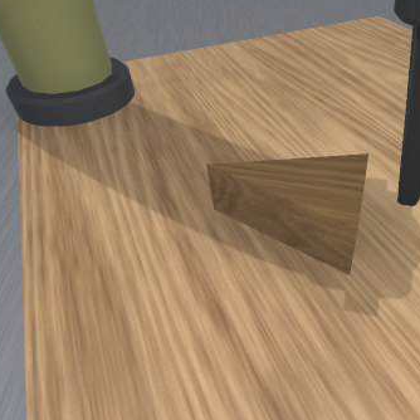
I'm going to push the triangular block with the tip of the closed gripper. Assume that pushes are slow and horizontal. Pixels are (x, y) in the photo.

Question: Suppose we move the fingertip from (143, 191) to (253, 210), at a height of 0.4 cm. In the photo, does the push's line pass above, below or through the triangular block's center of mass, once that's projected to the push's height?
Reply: Through it

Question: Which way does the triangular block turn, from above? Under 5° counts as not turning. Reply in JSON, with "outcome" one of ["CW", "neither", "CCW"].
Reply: {"outcome": "neither"}
